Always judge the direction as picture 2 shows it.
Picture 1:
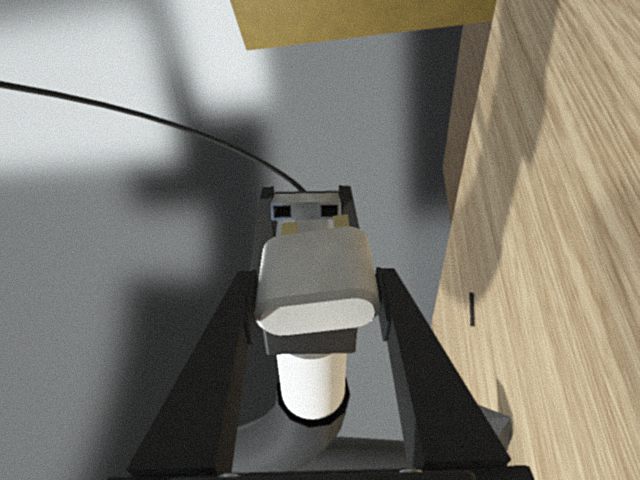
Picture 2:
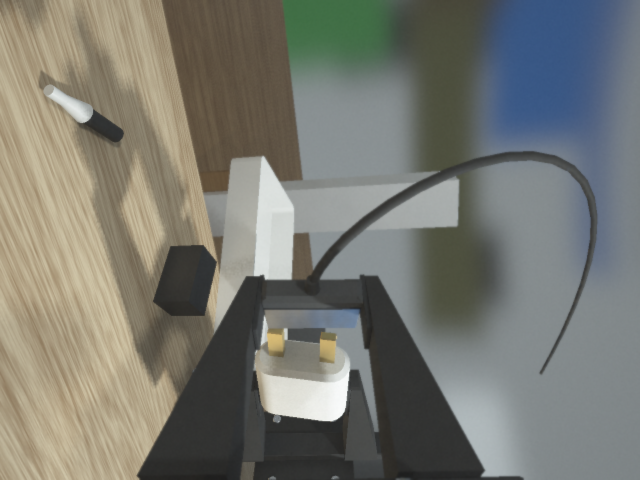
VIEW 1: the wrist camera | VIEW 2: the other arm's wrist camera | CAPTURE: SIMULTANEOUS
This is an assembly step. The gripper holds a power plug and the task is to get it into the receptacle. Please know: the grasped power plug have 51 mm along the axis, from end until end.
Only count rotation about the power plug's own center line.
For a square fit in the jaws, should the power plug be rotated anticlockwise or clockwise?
anticlockwise
